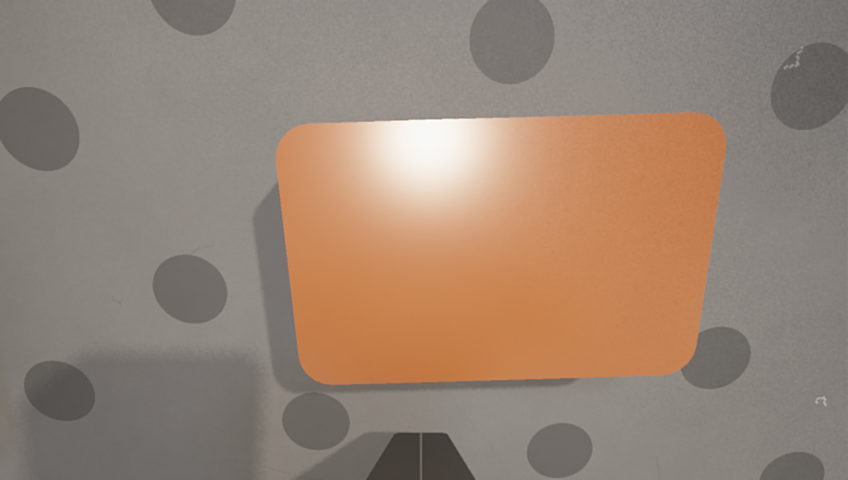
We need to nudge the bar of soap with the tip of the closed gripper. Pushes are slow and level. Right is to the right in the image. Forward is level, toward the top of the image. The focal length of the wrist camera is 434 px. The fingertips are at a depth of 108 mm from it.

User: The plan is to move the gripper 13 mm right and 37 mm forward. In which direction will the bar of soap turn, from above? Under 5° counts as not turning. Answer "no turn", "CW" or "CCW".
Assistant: no turn
